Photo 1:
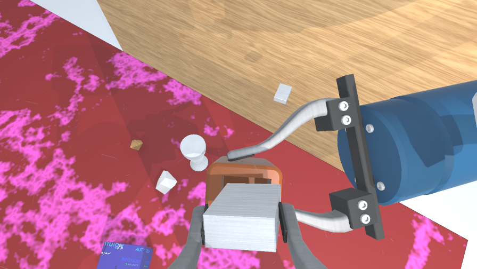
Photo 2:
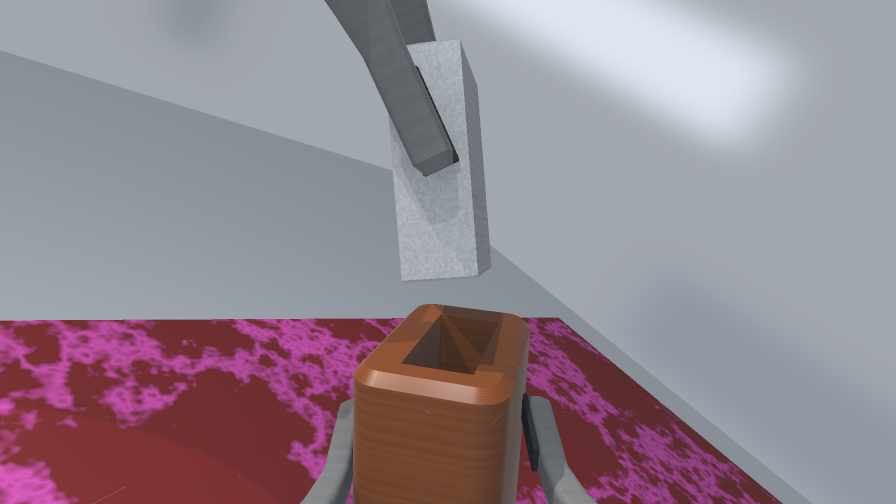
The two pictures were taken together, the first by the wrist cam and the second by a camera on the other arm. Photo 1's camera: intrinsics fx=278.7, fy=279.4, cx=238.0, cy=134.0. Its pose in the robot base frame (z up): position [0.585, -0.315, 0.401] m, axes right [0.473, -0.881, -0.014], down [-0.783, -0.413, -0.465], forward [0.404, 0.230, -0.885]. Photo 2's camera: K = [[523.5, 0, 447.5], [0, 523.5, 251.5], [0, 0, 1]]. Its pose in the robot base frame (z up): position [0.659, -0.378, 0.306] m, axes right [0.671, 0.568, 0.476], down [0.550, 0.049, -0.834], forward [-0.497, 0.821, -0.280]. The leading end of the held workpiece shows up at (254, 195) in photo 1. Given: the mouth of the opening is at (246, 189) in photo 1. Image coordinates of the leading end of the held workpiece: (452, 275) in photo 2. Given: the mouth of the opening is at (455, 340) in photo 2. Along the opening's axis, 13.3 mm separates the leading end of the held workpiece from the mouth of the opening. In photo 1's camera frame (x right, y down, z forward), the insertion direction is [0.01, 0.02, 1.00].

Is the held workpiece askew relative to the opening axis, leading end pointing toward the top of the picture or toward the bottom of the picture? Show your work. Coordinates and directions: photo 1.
Leading end at (254, 195)
30 mm back along its center line: (241, 226)
If it were straight, that would be at (258, 213)
The difference has a component of 14.2 px toward the bottom of the picture
At about 2.94 px/mm, that's 14.2 / 2.94 = 4.8 mm
Its back end leans asin(4.8 / 30) = 9° that way, so its leading end points toward the top of the picture
Answer: Up

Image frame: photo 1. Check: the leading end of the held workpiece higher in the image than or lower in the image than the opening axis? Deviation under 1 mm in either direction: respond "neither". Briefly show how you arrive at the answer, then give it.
Leading end at (254, 195), opening at (246, 189)
Gap along the axis ≈ 13.3 mm
Pushed straight in, it lands at (252, 190)
Its miss has a component of 1.0 px toward the bottom of the picture
Scale that way ≈ 2.03 px/mm
Offset = 1.0 / 2.03 = 0.5 mm
Answer: neither

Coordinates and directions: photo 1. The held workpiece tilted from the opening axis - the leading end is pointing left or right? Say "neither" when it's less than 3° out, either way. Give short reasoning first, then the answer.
Leading end at (254, 195)
30 mm back along its center line: (241, 226)
If it were straight, that would be at (258, 213)
The difference has a component of 16.5 px left
At about 2.91 px/mm, that's 16.5 / 2.91 = 5.7 mm
Its back end leans asin(5.7 / 30) = 11° that way, so its leading end points right
Answer: Right

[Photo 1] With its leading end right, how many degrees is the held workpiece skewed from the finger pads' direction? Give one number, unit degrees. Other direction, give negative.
11

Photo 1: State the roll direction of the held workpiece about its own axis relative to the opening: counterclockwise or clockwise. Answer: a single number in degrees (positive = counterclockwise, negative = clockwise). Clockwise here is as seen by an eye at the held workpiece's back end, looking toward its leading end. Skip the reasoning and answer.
5
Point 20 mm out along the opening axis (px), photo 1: (246, 197)
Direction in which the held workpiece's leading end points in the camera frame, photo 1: [0.20, -0.14, 0.97]
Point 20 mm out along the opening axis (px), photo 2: (460, 233)
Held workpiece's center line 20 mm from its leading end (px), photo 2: (443, 158)
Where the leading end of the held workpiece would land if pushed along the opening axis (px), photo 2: (448, 347)

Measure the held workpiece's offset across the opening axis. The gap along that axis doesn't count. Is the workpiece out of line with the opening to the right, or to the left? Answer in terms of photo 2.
left

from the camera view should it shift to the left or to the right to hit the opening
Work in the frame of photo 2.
to the right
